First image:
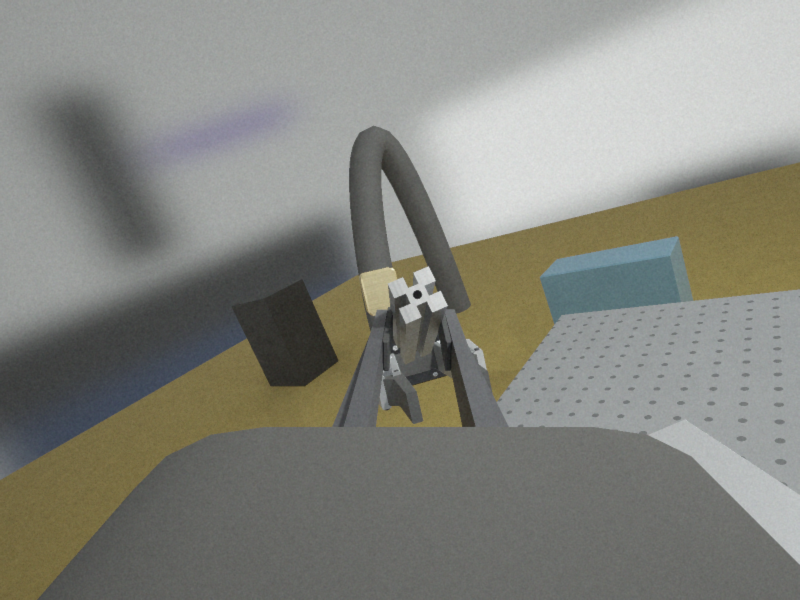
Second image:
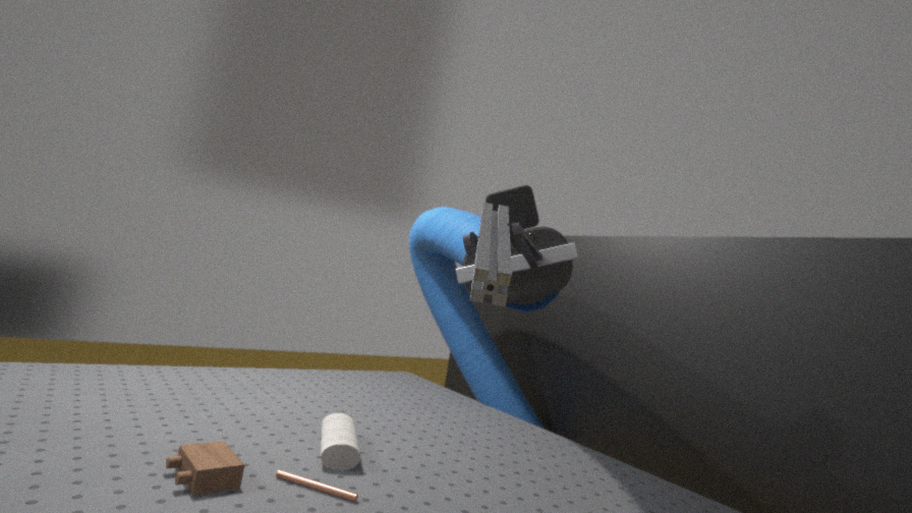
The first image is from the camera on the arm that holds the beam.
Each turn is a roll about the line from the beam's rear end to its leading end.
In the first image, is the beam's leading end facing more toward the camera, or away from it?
Away
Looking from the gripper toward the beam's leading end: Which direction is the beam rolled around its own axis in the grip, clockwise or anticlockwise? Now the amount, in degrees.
Anticlockwise, 24.1 degrees
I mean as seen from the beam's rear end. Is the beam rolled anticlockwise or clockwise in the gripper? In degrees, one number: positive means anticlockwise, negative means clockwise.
24.1
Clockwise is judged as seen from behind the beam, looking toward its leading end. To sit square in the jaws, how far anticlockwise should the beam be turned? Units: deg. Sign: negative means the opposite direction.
-24.1
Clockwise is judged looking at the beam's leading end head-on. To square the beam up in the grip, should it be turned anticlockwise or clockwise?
Anticlockwise
